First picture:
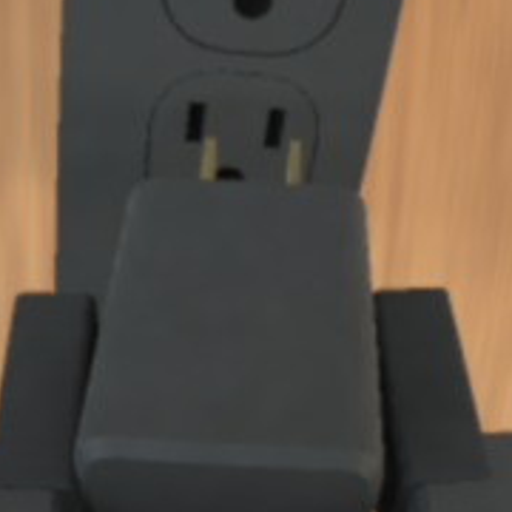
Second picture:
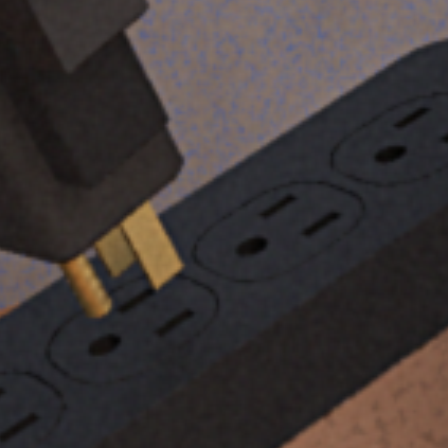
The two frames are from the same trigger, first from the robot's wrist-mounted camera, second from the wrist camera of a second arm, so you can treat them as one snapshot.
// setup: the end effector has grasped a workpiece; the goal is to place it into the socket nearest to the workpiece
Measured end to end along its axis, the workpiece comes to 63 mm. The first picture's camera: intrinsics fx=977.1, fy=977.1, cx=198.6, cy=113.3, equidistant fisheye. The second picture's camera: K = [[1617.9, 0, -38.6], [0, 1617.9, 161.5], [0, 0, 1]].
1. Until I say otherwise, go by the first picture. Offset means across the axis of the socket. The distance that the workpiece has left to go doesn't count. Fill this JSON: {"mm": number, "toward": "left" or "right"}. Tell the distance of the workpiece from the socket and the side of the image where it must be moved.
{"mm": 2.8, "toward": "left"}
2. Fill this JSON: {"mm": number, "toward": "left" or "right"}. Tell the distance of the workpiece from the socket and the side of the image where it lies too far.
{"mm": 2.8, "toward": "right"}
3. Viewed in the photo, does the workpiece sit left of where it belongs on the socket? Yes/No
No
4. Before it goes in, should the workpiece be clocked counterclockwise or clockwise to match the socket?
clockwise
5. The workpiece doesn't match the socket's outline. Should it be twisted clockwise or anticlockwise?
clockwise
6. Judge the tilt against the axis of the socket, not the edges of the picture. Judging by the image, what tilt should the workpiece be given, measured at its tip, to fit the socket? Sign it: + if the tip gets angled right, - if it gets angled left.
-6°
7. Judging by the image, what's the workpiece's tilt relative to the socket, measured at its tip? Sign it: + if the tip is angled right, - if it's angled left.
6°
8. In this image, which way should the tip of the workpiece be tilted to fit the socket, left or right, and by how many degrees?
Left, 6 degrees
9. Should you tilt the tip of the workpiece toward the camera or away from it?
away
